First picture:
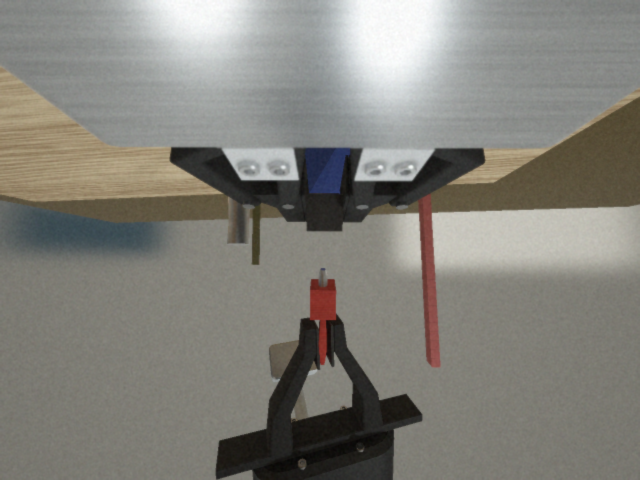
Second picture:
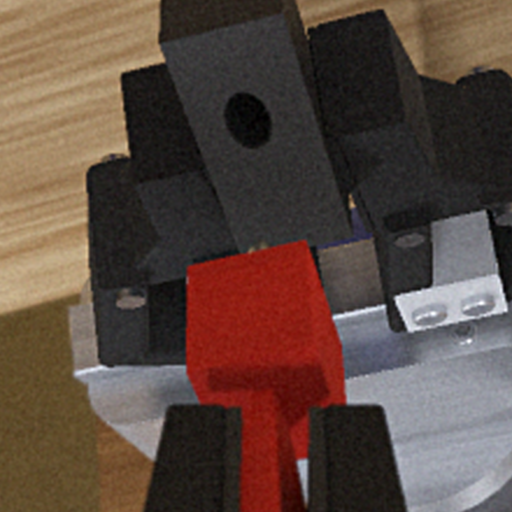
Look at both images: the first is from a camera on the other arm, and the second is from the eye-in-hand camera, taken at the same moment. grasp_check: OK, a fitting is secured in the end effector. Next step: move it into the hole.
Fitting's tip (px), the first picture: (323, 269)
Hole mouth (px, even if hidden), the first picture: (325, 224)
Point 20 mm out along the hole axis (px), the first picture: (324, 261)
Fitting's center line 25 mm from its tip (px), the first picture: (322, 312)
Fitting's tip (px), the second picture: (264, 255)
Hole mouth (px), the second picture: (248, 120)
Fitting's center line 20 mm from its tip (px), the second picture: (269, 379)
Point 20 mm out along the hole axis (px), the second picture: (251, 224)
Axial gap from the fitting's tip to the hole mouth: 24 mm
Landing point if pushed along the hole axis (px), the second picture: (259, 131)
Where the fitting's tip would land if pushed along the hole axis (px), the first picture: (323, 224)

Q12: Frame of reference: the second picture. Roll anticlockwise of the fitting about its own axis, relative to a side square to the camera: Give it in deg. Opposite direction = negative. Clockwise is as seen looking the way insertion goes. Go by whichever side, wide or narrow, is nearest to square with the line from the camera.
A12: 14

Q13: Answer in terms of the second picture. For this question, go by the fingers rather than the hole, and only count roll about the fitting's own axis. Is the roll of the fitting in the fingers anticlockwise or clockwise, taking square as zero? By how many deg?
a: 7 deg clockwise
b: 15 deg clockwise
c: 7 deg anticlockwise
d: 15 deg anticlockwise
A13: d

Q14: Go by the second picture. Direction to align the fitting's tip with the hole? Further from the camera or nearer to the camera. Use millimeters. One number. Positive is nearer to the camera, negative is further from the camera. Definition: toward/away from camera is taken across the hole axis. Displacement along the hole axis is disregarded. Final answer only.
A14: 2

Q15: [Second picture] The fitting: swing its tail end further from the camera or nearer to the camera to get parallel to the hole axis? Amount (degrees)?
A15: 0 deg

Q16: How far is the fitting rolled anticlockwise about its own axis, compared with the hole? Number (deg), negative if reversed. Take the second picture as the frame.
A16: 0
